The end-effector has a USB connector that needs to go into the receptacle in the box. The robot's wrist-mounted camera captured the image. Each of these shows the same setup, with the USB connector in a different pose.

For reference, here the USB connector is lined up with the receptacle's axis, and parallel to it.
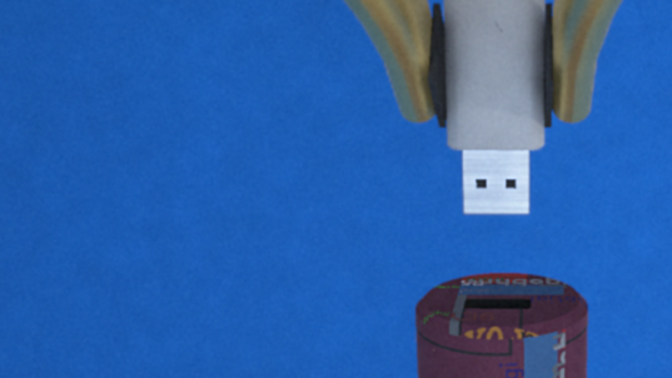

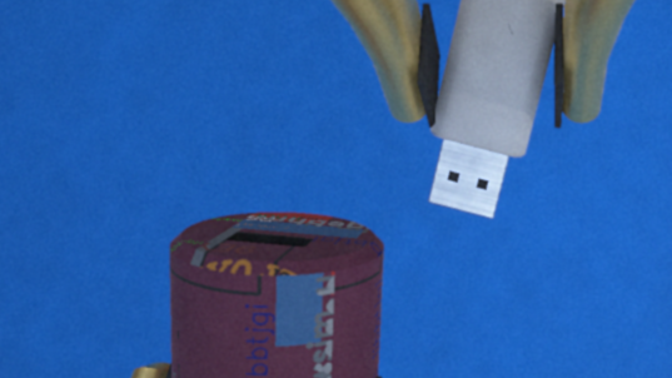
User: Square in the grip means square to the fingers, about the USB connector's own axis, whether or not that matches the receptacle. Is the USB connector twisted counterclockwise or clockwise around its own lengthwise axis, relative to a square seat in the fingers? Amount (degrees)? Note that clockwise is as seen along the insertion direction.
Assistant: Counterclockwise, 0.3°

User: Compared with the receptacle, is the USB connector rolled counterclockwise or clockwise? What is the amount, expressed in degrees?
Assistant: 0.0°

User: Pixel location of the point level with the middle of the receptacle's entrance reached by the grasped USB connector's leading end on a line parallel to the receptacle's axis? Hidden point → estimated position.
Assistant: (460, 228)

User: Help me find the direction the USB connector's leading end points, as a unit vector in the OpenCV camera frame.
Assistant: [-0.25, 0.95, 0.19]

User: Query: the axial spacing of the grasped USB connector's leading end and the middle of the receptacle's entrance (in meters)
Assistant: 0.0038 m

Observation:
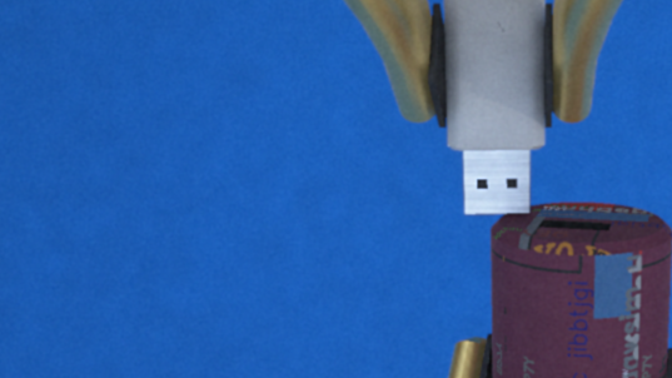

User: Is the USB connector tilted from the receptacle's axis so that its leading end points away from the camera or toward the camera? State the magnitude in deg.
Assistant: 0.0°

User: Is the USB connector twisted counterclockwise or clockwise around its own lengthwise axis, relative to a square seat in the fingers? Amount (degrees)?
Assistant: Counterclockwise, 5.1°

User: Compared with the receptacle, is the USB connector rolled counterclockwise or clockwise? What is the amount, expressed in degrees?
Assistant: Counterclockwise, 16.2°

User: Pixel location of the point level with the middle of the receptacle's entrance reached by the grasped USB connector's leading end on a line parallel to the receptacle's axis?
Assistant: (497, 220)

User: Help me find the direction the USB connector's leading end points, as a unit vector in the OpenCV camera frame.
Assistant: [0.00, 0.97, 0.24]

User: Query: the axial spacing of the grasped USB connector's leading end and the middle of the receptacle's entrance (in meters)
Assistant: 0.0016 m
